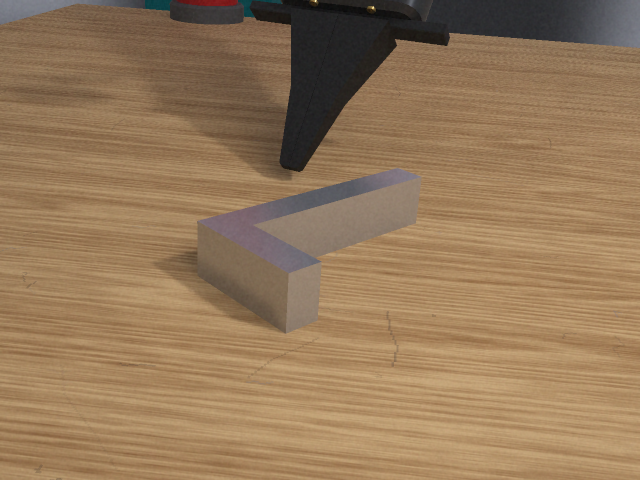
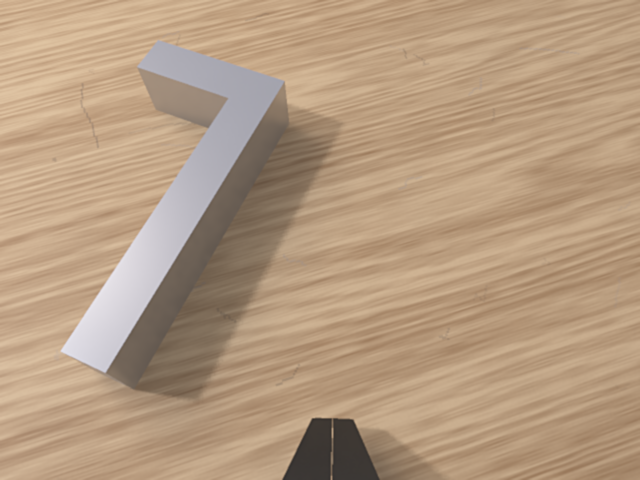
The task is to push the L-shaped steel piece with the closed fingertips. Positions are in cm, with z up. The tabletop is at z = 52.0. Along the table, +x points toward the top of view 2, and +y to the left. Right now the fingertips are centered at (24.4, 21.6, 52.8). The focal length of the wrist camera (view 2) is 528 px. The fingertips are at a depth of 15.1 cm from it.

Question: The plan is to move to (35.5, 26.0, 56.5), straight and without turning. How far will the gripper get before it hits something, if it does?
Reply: All the way

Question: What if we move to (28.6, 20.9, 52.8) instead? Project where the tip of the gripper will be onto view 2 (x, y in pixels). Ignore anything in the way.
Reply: (352, 287)
